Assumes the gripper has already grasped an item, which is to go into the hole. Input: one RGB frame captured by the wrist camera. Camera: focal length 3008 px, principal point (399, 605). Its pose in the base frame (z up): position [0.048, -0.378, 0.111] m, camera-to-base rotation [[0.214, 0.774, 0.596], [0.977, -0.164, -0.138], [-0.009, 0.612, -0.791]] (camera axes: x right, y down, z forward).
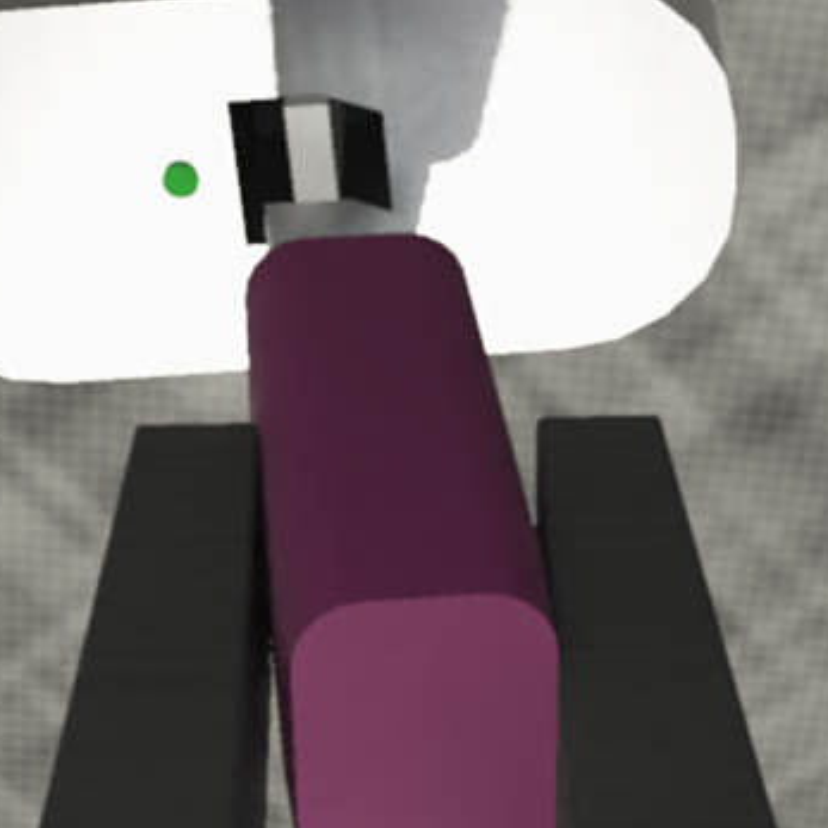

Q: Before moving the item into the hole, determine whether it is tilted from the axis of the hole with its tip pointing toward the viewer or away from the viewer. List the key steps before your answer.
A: Tip at (339, 270)
30 mm back along its center line: (391, 560)
If it were straight, that would be at (321, 632)
The difference has a component of 70.7 px toward the viewer
At about 18.41 px/mm, that's 70.7 / 18.41 = 3.8 mm
Its back end leans asin(3.8 / 30) = 7° that way, so its tip points away from the viewer
So: away

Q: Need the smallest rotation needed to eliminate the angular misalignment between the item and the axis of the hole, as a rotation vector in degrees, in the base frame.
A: [7, 6, 0]

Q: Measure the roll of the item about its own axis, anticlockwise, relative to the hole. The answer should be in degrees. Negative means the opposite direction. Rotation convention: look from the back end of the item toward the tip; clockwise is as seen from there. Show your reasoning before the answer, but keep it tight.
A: Across its tip, its midline runs from (268, 274) to (410, 266)
Matched to the hole, that would run from (268, 279) to (409, 262)
So it's rolled about 4° clockwise
So: -4

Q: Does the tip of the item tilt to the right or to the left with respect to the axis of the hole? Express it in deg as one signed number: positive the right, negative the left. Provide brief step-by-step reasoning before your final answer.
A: Tip at (339, 270)
30 mm back along its center line: (391, 560)
If it were straight, that would be at (321, 632)
The difference has a component of 64.3 px to the right
At about 23.21 px/mm, that's 64.3 / 23.21 = 2.8 mm
Its back end leans asin(2.8 / 30) = 5° that way, so its tip points to the left
So: -5

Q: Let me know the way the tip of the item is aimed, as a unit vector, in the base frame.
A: [0.10, -0.12, -0.99]

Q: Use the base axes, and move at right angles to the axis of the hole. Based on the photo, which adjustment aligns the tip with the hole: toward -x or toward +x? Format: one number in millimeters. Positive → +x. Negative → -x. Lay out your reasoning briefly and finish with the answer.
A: Move to the right ≈ -1.7 mm, along [0.28, 0.96, 0.00]
Move away from the viewer ≈ -4.3 mm, along [0.96, -0.28, 0.00]
x: -1.7 × 0.28 + -4.3 × 0.96 = -4.6 mm
So: -4.6

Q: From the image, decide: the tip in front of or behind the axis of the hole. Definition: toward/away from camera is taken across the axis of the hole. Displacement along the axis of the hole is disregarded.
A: behind

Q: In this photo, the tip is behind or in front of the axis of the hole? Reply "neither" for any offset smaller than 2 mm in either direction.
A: behind

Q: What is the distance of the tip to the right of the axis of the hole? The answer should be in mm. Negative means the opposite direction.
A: 1.7

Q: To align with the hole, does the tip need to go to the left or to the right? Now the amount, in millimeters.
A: 1.7 mm left

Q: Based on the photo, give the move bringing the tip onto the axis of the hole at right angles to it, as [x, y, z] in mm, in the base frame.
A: [-4.6, -0.4, 0.0]

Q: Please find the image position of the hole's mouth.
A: (311, 169)

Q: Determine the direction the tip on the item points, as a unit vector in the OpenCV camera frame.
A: [-0.09, -0.51, 0.86]

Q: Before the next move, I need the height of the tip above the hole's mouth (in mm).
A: 2.6

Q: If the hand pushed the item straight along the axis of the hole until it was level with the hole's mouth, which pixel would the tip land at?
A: (340, 244)

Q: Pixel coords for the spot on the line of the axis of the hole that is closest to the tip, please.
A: (310, 194)

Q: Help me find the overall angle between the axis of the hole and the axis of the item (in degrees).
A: 9
